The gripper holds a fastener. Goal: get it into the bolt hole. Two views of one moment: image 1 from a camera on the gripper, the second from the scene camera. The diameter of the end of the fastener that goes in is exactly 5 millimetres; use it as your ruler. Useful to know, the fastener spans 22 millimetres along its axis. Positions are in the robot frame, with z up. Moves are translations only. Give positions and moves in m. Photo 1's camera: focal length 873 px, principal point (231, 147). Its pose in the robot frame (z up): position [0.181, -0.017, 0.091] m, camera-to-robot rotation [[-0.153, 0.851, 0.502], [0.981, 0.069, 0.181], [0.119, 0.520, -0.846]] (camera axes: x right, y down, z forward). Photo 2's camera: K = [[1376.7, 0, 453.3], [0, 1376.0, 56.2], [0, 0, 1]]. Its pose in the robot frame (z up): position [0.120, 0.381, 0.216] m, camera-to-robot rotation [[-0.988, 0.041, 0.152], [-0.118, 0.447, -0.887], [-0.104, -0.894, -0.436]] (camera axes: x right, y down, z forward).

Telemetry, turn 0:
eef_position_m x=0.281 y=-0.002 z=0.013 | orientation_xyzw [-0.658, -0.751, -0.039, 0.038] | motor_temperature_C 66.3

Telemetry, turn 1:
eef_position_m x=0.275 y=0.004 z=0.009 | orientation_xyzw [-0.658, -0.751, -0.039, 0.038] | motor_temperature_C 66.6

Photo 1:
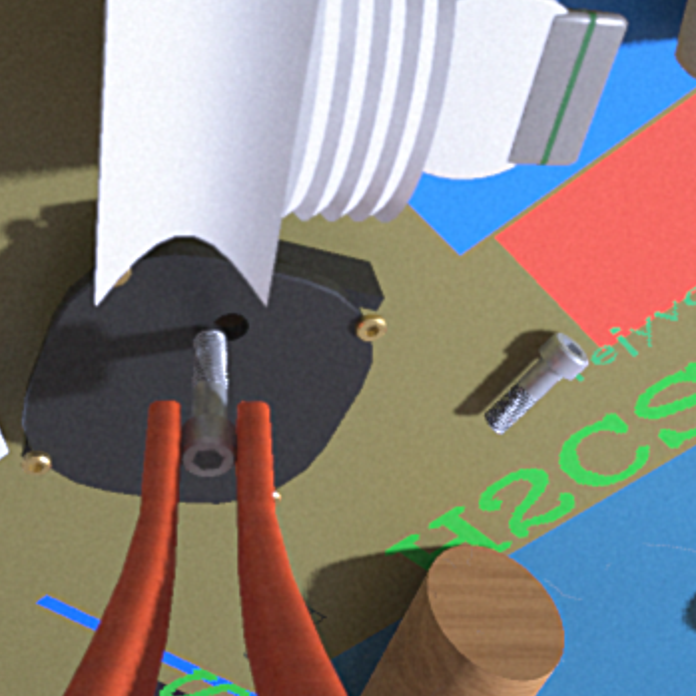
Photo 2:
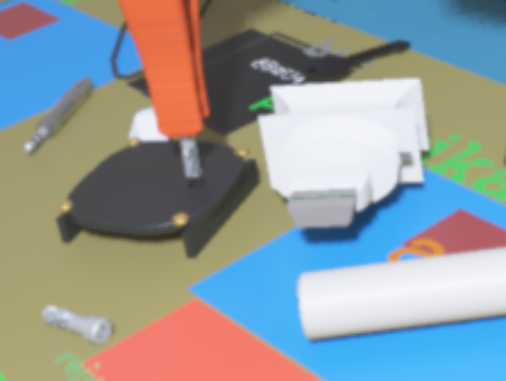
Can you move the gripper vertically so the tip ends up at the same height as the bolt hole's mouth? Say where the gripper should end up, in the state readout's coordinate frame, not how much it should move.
x=0.275 y=0.004 z=0.007
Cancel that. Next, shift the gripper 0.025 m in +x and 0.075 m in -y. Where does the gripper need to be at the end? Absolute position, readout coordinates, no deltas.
x=0.300 y=-0.071 z=0.009
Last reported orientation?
[-0.658, -0.751, -0.039, 0.038]
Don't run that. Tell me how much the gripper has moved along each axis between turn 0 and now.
x=-0.006 y=0.006 z=-0.004
